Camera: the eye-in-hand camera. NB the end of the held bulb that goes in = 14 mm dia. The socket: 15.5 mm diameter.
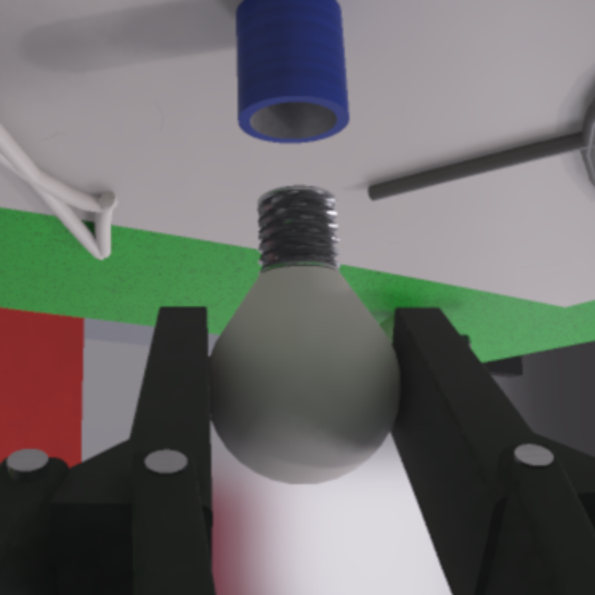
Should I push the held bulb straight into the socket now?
Yes. It's lined up and straight, so slide it straight in.
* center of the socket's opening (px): [293, 121]
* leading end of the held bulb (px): [296, 198]
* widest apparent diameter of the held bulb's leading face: 78 px
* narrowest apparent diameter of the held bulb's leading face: 26 px
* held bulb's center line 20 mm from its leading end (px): [300, 312]
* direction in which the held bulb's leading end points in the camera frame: [-0.01, -0.98, 0.19]
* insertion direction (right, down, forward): [0.00, -0.98, 0.20]
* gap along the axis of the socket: 14.7 mm
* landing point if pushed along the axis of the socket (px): [293, 121]
